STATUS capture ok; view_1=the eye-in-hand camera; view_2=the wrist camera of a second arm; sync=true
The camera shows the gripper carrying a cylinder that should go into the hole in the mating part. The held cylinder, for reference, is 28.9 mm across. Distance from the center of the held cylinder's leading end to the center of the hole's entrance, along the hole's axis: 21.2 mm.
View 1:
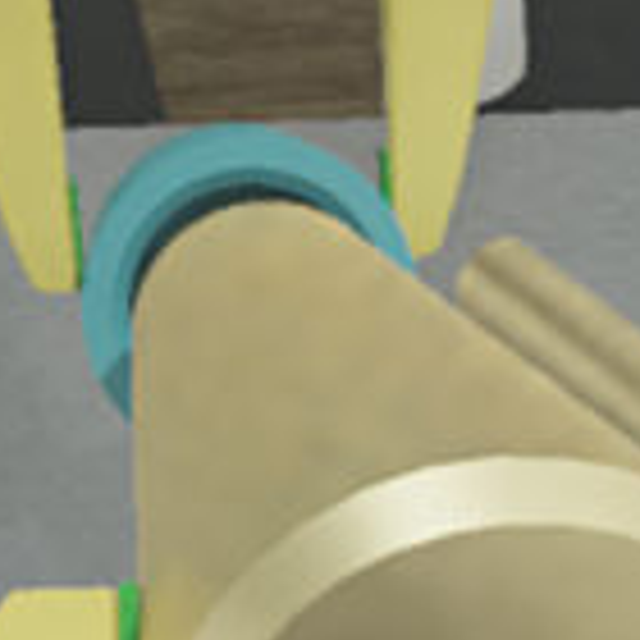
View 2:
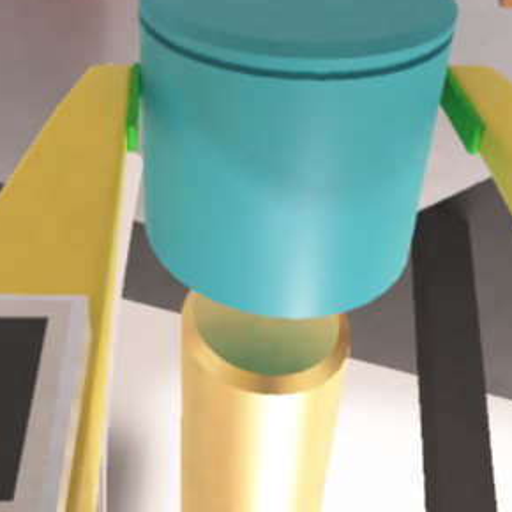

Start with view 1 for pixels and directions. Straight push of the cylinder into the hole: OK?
Yes. It's lined up and straight, so slide it straight in.
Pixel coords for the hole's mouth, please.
(249, 308)
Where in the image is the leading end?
(263, 335)
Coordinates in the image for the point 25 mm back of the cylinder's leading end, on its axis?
(284, 377)
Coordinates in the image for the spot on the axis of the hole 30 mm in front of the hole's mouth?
(270, 348)
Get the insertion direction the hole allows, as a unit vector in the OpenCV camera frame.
[0.02, -0.28, 0.96]
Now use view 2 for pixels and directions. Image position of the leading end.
(265, 313)
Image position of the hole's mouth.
(273, 216)
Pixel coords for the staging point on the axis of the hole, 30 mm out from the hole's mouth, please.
(262, 349)
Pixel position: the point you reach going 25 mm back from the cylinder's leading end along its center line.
(256, 408)
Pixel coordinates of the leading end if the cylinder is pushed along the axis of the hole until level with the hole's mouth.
(273, 216)
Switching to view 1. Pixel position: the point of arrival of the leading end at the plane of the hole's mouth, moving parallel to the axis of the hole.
(249, 308)
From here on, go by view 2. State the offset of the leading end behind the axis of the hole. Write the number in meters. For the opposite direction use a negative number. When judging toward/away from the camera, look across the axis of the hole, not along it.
0.0001
